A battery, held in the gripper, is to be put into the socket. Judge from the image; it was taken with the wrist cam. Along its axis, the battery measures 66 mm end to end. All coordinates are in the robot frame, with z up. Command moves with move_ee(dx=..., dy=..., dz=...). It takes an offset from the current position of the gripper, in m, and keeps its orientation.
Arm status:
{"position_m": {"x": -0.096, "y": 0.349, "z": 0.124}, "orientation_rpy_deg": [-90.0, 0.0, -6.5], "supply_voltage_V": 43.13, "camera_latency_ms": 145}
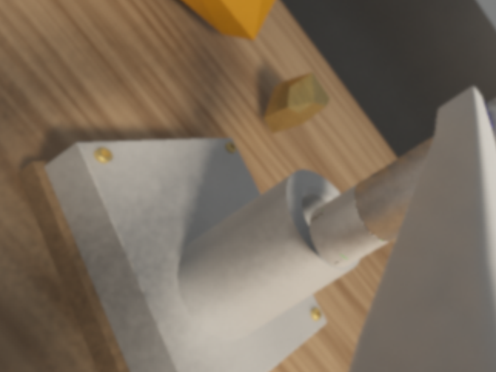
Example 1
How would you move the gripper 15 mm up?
move_ee(dx=0.000, dy=0.000, dz=0.015)

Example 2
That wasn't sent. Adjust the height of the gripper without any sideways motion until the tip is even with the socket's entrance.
move_ee(dx=0.000, dy=0.000, dz=-0.006)
